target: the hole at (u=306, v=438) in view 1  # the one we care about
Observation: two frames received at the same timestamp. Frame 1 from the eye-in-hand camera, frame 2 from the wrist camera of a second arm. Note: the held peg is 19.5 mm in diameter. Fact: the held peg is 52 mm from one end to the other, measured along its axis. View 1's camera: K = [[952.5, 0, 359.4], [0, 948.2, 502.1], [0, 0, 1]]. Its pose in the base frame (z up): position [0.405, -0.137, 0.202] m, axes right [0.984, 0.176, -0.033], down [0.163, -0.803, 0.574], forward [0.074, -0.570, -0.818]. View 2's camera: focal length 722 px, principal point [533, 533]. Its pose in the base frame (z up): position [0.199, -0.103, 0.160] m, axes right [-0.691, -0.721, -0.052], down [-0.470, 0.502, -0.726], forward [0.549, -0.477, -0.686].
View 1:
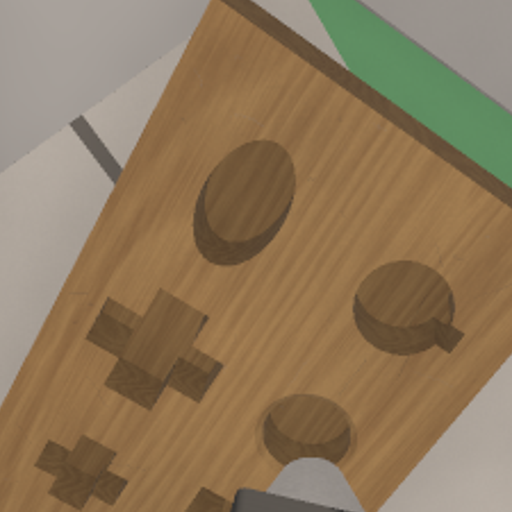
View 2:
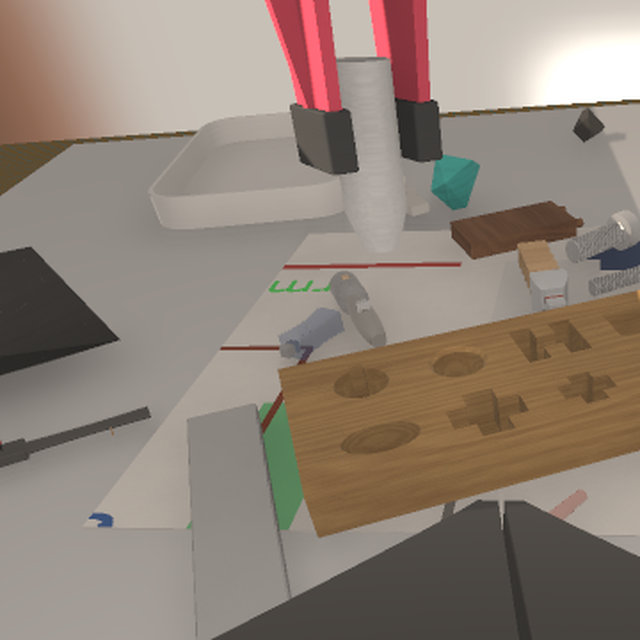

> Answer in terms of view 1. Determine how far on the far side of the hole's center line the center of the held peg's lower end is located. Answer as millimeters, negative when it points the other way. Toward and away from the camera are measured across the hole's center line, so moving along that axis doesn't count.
-23.0
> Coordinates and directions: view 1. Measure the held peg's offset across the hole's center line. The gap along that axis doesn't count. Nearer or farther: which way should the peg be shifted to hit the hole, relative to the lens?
Farther
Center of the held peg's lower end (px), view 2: [381, 247]
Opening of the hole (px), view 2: [458, 361]
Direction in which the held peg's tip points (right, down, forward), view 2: [0.01, 0.80, 0.61]
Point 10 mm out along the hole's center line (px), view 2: [454, 337]
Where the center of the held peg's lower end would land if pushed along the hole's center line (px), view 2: [408, 383]
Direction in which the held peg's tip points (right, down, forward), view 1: [0.00, -0.66, 0.75]
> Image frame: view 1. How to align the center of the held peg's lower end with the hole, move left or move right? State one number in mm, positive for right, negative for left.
-2.3
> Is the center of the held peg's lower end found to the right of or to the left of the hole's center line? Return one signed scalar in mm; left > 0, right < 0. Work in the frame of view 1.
-2.3
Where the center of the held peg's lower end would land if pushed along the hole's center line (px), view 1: [329, 349]
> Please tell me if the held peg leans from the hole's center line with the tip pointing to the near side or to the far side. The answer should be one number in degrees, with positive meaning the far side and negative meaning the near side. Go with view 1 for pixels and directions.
-6
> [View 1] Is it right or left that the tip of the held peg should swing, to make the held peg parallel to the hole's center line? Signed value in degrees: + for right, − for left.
3
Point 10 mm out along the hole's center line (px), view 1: [302, 462]
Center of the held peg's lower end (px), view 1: [311, 482]
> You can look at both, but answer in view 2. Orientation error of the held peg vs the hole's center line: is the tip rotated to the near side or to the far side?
Near side
